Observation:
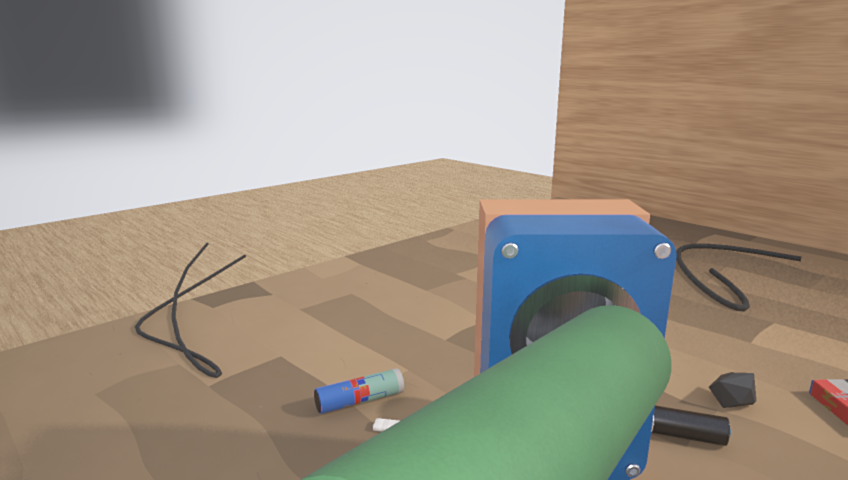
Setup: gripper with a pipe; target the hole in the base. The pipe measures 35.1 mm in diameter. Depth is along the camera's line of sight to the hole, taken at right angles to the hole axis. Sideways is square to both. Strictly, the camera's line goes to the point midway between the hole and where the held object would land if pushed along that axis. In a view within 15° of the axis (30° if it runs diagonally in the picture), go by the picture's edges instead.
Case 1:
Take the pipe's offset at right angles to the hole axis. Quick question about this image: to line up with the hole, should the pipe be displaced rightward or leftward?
It should be displaced leftward.

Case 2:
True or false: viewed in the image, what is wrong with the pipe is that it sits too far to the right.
True

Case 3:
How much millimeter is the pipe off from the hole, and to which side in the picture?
7.3 mm to the right

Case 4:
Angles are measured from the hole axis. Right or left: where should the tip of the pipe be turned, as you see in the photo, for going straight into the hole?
left

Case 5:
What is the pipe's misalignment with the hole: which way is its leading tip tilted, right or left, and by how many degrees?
Right, 21 degrees

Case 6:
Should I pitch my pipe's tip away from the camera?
No.

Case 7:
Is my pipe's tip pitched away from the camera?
Yes.
